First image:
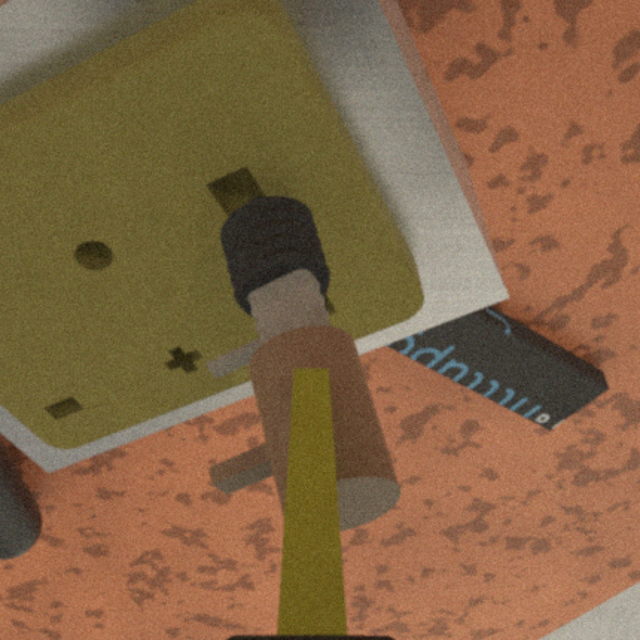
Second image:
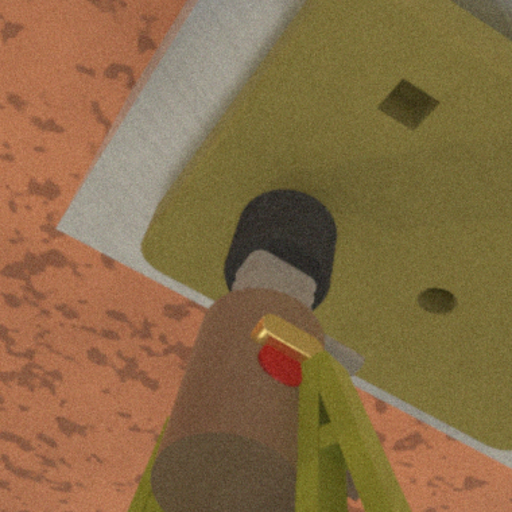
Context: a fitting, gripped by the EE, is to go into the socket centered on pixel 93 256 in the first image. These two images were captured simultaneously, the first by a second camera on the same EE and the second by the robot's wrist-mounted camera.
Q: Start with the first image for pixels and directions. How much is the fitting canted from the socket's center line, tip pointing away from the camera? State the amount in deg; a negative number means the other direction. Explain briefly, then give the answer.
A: Tip at [260, 205]
50 mm back along its center line: [335, 480]
If it were straight, that would be at [282, 454]
The difference has a component of 33.1 px further from the camera
At about 4.75 px/mm, that's 33.1 / 4.75 = 7.0 mm
Its tail end leans asin(7.0 / 50) = 8° that way, so its tip points nearer to the camera
Final answer: -8
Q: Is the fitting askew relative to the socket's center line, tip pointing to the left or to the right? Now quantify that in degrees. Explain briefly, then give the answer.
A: Tip at [260, 205]
50 mm back along its center line: [335, 480]
If it were straight, that would be at [282, 454]
The difference has a component of 59.5 px to the right
At about 7.67 px/mm, that's 59.5 / 7.67 = 7.8 mm
Its tail end leans asin(7.8 / 50) = 9° that way, so its tip points to the left
Final answer: 9° left
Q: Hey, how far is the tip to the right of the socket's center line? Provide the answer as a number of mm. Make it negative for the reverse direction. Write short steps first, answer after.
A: Tip at [260, 205], socket at [93, 256]
Gap along the axis ≈ 2.0 mm
Pushed straight in, it lands at [259, 197]
Its miss has a component of 165.6 px to the right
Scale that way ≈ 6.13 px/mm
Offset = 165.6 / 6.13 = 27.0 mm
Final answer: +27.0
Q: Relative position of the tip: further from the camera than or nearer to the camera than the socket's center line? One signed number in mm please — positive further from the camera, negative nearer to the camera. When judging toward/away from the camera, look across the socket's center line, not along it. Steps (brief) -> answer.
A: The first image: tip at [260, 205], socket at [93, 256]
The second image: tip at [291, 214], socket at [436, 302]
Let g be the gap along the axis, d the offset away from the first image's camera, and s the offset to the right in the first image
s ≈ 27.0 mm
In the first image it looks -10.8 mm out along the axis: 0.66 g + 0.75 d - 0.09 s = -10.8
In the second image it looks -11.4 mm out along the axis: 0.74 g - 0.28 d - 0.61 s = -11.4
Solving: g = 2.0 mm, d = -12.9 mm
Final answer: -12.9
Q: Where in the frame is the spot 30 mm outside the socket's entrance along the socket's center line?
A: [82, 390]
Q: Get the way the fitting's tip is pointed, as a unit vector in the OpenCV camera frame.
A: [-0.20, -0.83, 0.52]
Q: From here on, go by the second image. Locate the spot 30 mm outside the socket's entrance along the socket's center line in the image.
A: [425, 462]
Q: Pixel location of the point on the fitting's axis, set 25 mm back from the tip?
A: [268, 313]
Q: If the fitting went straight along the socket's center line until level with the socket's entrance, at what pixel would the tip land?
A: [293, 205]
